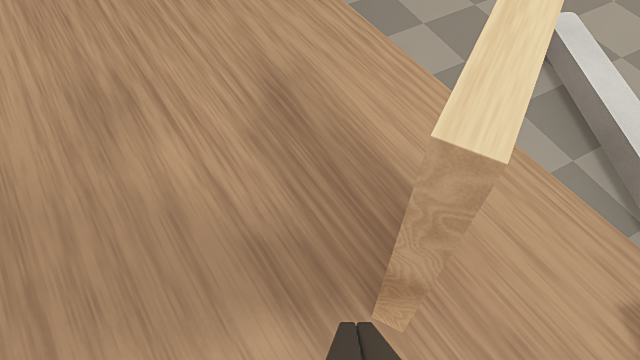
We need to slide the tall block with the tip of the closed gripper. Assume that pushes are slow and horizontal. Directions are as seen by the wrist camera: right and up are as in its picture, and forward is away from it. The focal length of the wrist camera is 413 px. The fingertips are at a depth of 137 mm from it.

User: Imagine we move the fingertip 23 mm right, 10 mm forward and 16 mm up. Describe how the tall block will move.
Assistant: It slides, and turns counterclockwise by about 10° (seen from above).

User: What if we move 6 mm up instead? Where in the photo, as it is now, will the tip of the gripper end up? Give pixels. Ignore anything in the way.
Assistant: (355, 318)

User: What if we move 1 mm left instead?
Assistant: (351, 336)

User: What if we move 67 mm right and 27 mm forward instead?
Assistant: (518, 310)

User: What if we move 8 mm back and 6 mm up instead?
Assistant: (358, 328)
